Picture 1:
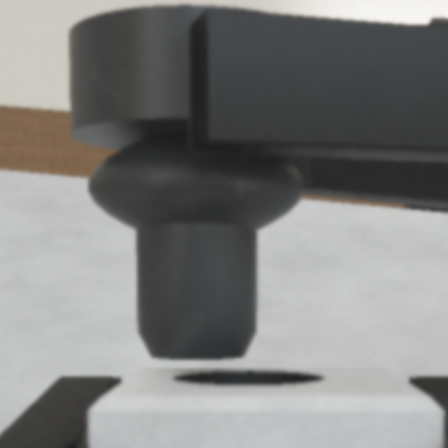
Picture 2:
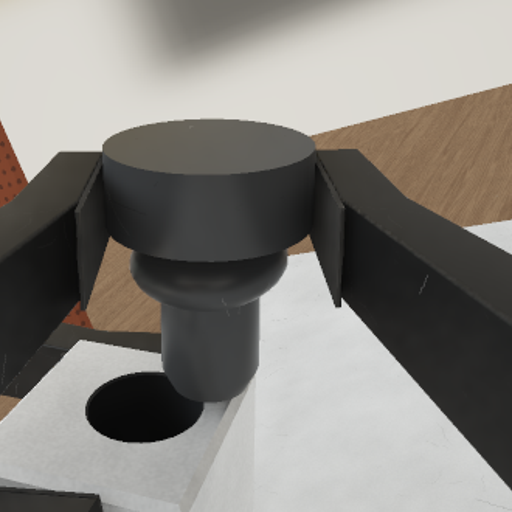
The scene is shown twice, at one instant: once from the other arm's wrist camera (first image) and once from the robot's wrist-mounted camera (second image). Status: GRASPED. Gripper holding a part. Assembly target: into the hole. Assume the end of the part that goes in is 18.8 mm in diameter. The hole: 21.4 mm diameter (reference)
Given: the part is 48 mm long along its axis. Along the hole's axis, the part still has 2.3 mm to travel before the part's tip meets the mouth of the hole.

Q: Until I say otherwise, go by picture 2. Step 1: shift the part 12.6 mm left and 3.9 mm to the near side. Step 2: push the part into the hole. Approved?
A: Yes. It's already straight, so go ahead.

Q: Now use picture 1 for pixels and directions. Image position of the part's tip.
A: (197, 356)

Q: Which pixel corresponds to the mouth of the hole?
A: (249, 377)

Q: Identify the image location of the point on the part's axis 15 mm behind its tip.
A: (197, 259)

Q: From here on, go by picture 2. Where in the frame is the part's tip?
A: (210, 379)

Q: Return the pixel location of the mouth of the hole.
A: (145, 404)

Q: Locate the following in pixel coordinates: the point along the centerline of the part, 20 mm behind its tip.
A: (210, 285)

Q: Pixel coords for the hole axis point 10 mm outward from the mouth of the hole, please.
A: (143, 357)

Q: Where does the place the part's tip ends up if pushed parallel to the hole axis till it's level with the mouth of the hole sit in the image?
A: (210, 390)

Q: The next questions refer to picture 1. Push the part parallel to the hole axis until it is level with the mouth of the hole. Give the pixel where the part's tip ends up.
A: (197, 371)

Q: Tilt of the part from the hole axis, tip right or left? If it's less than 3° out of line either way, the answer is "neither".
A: neither
